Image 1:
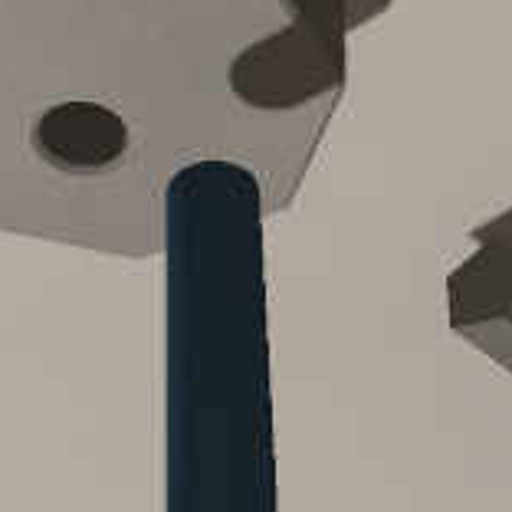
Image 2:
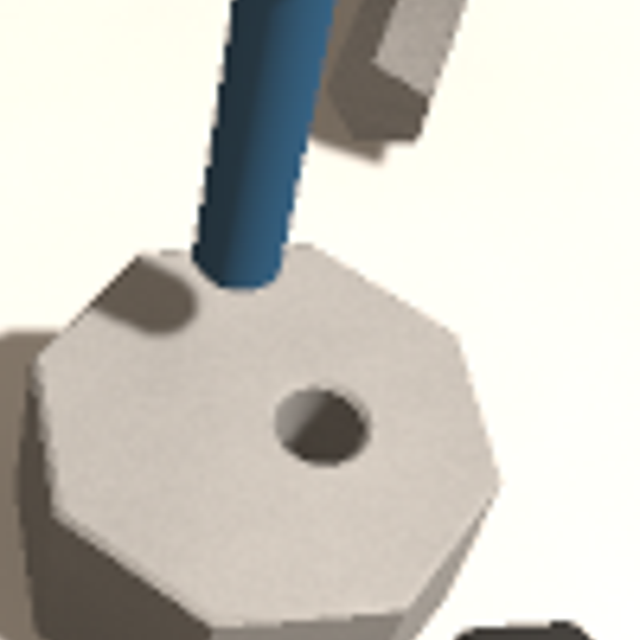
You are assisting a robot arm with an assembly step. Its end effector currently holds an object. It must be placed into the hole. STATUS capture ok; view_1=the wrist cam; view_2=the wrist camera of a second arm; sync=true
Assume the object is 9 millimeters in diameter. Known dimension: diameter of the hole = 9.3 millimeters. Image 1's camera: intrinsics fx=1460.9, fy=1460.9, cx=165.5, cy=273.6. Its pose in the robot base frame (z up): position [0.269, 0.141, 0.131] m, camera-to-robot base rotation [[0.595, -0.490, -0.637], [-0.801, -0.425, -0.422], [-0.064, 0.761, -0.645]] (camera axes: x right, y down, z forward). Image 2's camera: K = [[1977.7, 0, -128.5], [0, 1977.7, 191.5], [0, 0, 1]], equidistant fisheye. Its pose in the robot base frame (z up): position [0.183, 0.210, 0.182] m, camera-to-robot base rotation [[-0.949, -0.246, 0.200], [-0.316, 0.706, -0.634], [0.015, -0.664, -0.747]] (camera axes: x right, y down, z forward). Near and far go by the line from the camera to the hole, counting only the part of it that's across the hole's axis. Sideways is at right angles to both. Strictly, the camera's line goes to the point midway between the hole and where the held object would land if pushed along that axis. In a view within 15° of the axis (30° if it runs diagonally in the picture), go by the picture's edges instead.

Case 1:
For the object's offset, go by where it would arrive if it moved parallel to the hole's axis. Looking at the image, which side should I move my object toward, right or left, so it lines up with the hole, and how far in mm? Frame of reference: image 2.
Right, 12.4 mm
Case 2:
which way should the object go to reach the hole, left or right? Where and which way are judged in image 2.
right
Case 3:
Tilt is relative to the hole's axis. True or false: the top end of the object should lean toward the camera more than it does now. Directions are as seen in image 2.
True
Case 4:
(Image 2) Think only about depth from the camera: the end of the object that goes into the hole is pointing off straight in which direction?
Toward the camera
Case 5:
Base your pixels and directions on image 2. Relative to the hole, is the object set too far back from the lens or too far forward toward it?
Too far back from the lens, 7.9 mm.
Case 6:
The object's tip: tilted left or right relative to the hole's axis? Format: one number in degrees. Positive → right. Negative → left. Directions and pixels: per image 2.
+2
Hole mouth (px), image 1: (82, 139)
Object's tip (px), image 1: (212, 187)
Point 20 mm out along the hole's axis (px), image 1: (61, 287)
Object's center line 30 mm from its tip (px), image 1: (220, 450)
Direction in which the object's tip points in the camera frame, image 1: [0.00, -0.77, 0.64]
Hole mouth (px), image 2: (320, 421)
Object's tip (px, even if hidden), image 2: (236, 263)
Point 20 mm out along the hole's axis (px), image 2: (361, 296)
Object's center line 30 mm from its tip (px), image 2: (278, 29)
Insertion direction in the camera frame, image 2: [-0.01, 0.66, 0.75]
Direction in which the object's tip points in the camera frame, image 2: [0.00, 0.71, 0.70]
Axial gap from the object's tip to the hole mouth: 10.7 mm
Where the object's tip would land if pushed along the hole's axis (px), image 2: (220, 329)
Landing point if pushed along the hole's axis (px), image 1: (217, 110)
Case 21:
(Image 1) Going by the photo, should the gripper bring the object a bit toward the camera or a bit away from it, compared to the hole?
A bit away from the camera, 6.0 mm.
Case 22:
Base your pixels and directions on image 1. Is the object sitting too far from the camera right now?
No
